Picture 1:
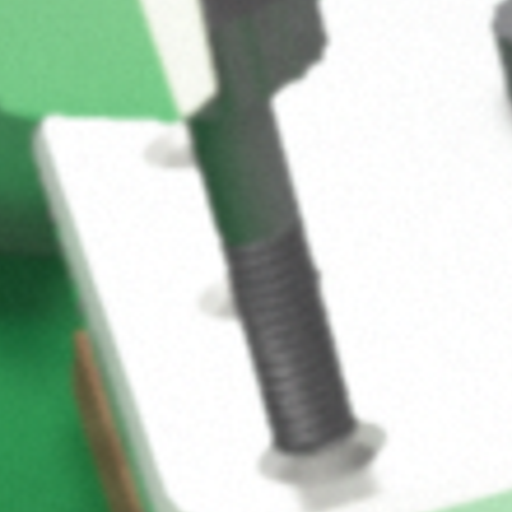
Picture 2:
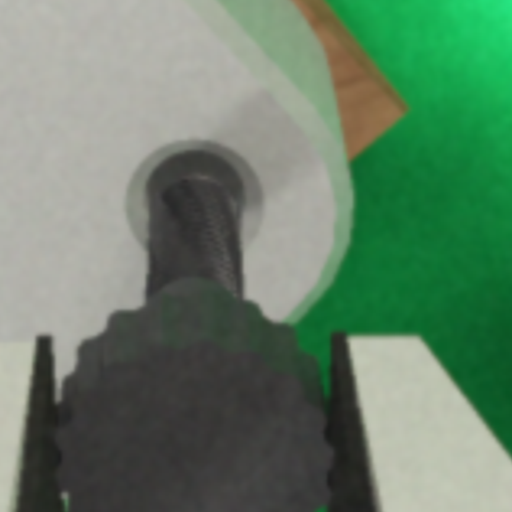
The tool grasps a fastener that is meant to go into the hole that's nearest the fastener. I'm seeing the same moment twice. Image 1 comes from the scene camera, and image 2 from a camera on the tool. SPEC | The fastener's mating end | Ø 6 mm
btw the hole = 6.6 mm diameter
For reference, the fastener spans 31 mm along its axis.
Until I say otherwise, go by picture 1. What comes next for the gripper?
It's lined up and straight, so slide it straight in.
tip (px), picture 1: (315, 435)
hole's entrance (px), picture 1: (321, 451)
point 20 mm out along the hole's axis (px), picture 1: (244, 168)
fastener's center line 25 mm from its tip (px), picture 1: (219, 78)
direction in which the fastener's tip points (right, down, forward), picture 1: [0.23, 0.85, 0.48]
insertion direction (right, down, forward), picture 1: [0.24, 0.84, 0.48]
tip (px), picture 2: (195, 215)
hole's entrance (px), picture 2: (195, 206)
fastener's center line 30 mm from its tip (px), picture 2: (195, 456)
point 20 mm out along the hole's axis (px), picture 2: (197, 351)
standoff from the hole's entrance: 1 mm
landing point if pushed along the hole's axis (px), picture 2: (194, 208)
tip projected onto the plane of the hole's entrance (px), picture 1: (319, 451)
